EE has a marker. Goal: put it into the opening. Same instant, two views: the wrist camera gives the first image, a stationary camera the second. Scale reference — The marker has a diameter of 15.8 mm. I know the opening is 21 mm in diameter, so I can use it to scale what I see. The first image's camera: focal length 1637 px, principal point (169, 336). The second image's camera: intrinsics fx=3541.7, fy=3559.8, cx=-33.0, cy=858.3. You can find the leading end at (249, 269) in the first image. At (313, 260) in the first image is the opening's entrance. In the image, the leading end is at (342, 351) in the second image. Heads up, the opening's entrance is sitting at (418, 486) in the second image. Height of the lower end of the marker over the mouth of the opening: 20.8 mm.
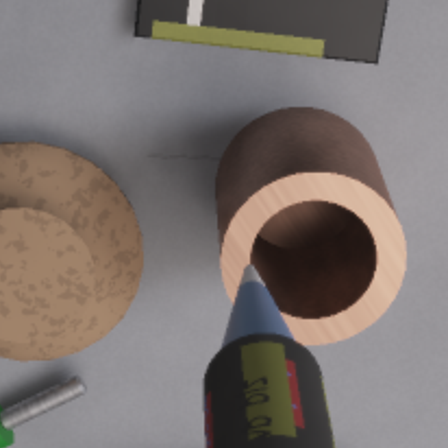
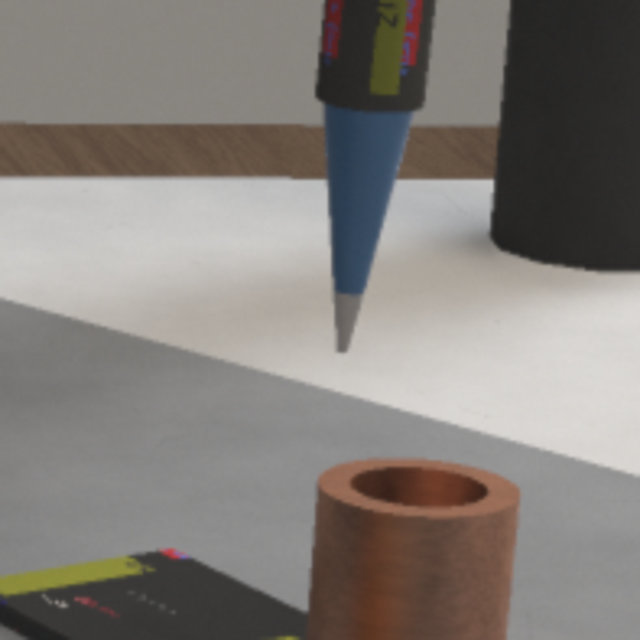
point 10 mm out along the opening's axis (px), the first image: (318, 284)
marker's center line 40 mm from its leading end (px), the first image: (264, 397)
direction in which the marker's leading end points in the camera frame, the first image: [0.00, -0.45, 0.89]
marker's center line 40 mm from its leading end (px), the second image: (371, 80)
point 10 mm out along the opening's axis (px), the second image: (424, 422)
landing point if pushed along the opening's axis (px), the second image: (331, 487)
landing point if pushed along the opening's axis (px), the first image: (243, 221)

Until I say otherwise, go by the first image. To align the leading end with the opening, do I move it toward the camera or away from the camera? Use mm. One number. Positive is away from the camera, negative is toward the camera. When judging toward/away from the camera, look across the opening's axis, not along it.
9

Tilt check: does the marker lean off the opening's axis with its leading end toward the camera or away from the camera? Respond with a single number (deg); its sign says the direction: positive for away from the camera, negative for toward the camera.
-2

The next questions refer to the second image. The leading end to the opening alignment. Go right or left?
right

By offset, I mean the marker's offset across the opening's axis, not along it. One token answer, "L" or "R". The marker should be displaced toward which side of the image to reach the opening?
R
